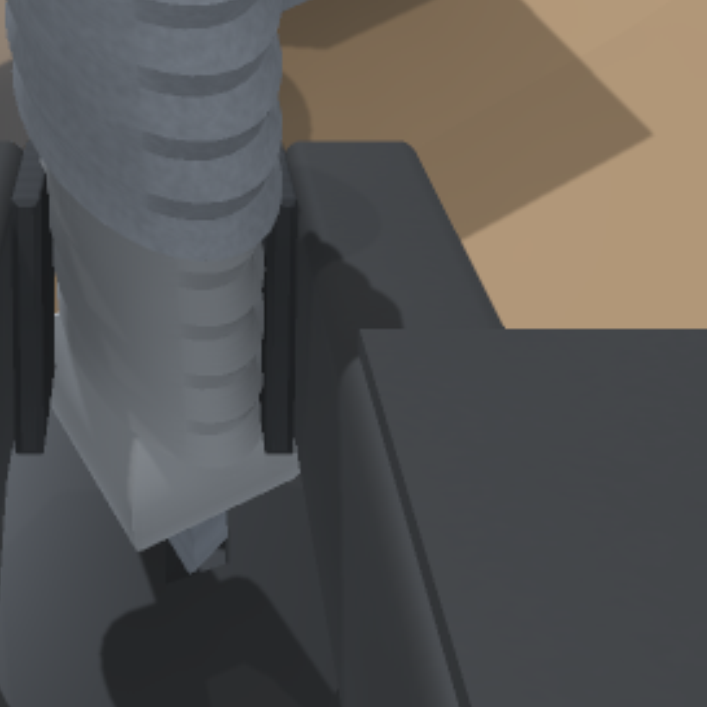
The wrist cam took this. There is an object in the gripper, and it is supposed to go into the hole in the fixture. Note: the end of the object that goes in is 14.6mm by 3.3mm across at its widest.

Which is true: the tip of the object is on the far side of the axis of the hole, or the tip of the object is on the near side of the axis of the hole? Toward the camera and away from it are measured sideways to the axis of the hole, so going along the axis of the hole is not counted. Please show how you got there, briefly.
Lower end at (170, 511), hole at (196, 493)
Gap along the axis ≈ 1.9 mm
Pushed straight in, it lands at (170, 527)
Its miss has a component of 34.9 px to the near side
Scale that way ≈ 10.63 px/mm
Offset = 34.9 / 10.63 = 3.3 mm
So: Near side
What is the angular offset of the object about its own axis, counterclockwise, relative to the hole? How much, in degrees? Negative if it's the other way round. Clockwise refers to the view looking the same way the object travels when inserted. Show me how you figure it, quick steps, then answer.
Across its lower end, its midline runs from (155, 517) to (184, 504)
Matched to the hole, that would run from (153, 511) to (186, 510)
So it's rolled about 27° counterclockwise
So: 27
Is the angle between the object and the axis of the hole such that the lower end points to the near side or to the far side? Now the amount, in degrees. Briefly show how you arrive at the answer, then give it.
If it were straight, the object would be seen about 39° from end-on
It's seen about 33° from end-on
Its tail end leans 39 - 33 = 6° to the near side, so its lower end points to the far side
So: Far side, 6 degrees
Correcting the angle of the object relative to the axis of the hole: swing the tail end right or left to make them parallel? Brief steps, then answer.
Lower end at (170, 511)
30 mm back along its center line: (151, 245)
If it were straight, that would be at (172, 213)
The difference has a component of 19.9 px left
At about 15.61 px/mm, that's 19.9 / 15.61 = 1.3 mm
Its tail end leans asin(1.3 / 30) = 2° that way, so its lower end points right
So: Right
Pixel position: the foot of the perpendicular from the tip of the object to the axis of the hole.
(196, 476)
